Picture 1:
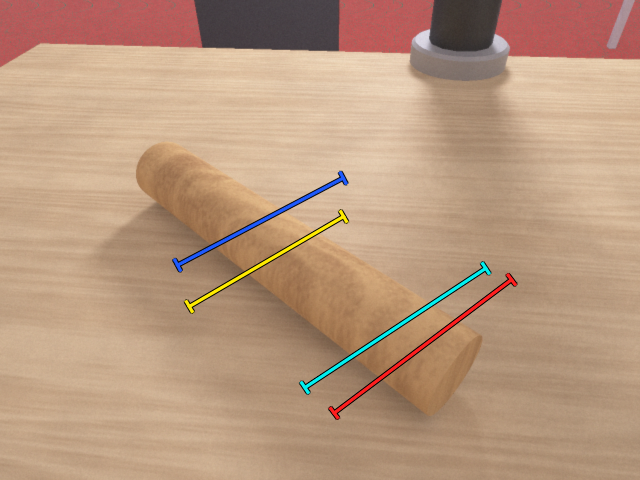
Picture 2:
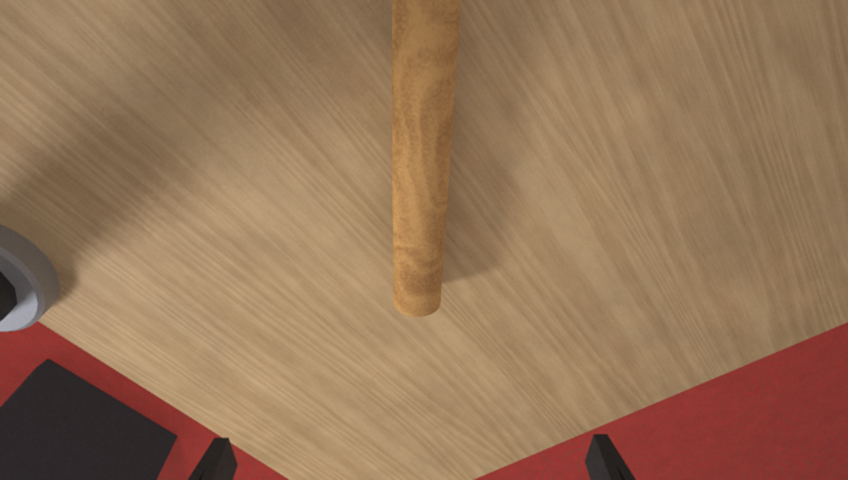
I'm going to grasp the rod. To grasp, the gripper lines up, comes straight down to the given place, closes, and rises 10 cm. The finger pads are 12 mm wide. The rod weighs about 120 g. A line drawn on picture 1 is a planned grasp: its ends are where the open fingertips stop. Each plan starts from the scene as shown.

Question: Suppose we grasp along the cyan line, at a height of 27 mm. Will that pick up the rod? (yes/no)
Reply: no

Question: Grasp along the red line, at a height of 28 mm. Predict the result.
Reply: It slips out of the fingers as they lift.

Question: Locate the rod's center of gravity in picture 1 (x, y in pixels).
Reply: (274, 247)

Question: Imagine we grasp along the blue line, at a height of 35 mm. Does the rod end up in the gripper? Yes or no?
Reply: No
